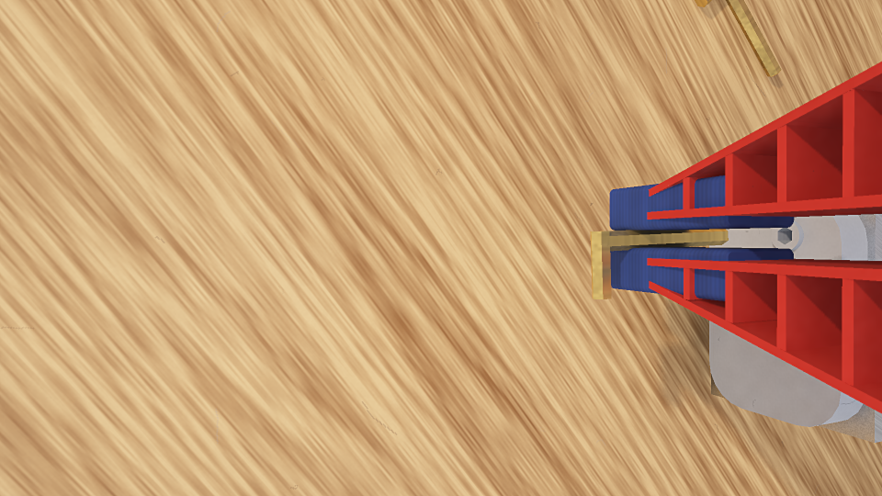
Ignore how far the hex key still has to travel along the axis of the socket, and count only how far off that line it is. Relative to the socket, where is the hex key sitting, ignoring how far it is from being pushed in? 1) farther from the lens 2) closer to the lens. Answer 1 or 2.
2

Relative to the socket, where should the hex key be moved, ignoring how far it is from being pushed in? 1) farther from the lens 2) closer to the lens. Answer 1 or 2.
1

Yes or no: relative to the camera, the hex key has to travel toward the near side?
No

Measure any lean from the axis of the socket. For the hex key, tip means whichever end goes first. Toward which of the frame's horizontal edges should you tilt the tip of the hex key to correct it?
Toward the bottom edge
